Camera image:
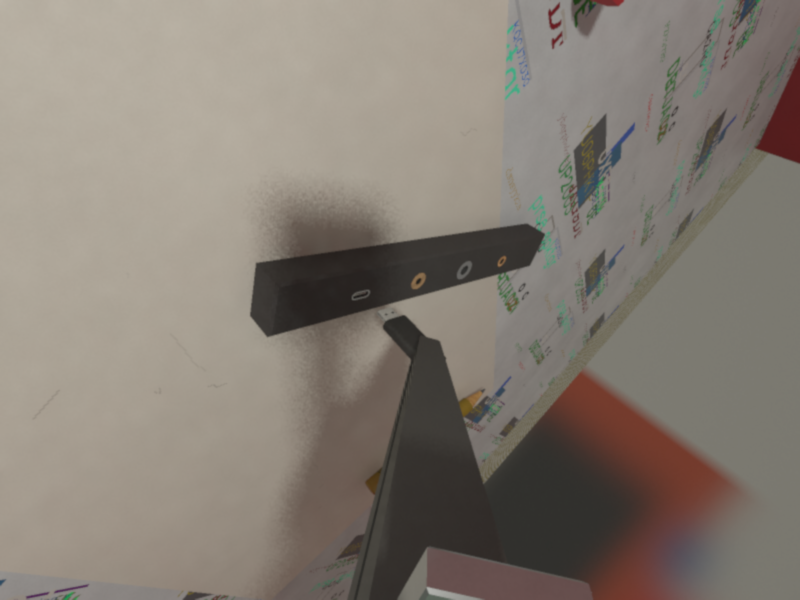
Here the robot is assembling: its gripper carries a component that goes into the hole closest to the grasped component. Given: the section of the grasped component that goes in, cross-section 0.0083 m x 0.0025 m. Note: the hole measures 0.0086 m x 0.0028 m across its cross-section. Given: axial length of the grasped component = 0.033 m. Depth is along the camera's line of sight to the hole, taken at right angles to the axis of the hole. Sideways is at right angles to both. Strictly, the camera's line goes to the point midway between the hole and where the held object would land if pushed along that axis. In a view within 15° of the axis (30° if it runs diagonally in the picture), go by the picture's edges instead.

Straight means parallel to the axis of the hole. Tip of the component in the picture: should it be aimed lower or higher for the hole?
lower
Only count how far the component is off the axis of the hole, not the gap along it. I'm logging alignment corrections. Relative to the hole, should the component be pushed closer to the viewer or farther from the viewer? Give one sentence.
It should be pushed closer to the viewer.
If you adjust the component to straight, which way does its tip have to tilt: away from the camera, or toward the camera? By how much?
Away from the camera, 4 degrees
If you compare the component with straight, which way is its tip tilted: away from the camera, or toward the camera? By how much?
Toward the camera, 4 degrees
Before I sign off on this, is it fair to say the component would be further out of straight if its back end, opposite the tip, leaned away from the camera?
Yes
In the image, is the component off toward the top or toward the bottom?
Top
